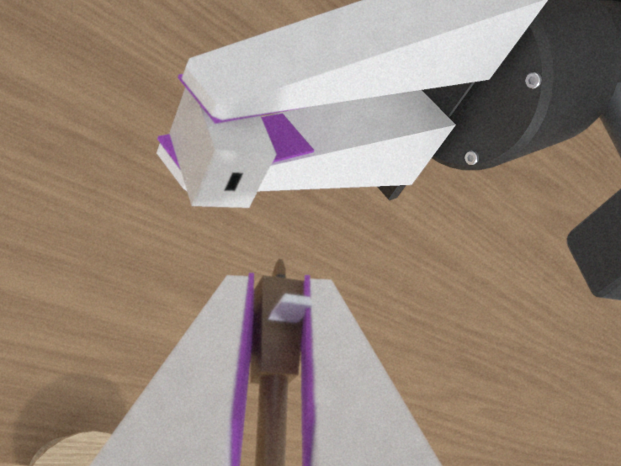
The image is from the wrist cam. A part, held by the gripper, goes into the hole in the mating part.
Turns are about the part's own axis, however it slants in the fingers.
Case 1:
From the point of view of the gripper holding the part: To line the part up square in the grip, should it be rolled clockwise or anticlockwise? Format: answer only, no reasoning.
anticlockwise
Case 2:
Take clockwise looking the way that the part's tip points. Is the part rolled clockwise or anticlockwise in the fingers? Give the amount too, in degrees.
14° clockwise
